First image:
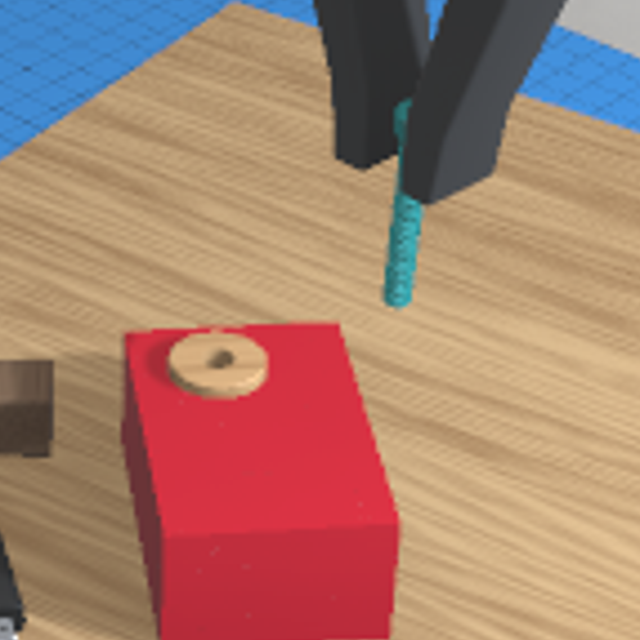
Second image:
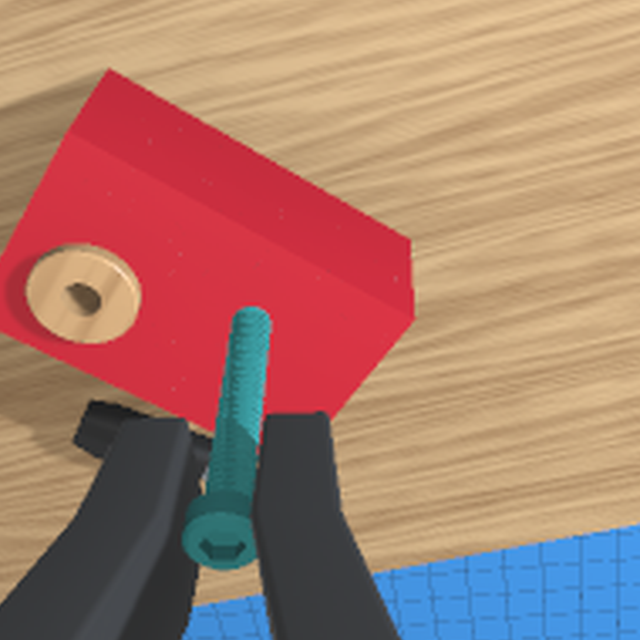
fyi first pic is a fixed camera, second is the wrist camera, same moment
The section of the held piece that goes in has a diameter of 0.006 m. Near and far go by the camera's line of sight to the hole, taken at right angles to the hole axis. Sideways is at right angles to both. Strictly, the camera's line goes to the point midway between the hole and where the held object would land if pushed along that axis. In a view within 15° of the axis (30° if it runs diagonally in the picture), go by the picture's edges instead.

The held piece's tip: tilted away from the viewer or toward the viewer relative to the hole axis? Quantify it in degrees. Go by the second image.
0.8° away
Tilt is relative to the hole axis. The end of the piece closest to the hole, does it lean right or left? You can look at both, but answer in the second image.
It leans left.
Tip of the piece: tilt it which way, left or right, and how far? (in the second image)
1.9° to the right
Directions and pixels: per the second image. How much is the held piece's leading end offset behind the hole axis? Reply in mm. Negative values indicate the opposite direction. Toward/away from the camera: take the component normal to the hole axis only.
-26.4
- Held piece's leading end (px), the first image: [396, 300]
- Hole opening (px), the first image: [217, 358]
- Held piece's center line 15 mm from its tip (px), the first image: [404, 236]
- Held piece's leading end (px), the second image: [251, 321]
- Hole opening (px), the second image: [81, 300]
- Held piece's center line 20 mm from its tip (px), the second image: [240, 409]
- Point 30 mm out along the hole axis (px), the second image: [31, 408]
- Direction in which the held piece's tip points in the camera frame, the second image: [-0.02, -0.52, 0.85]
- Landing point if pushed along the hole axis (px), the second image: [268, 231]
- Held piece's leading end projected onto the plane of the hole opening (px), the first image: [386, 410]
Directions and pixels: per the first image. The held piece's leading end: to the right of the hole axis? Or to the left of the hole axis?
Right
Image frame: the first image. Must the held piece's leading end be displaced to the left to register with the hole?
Yes
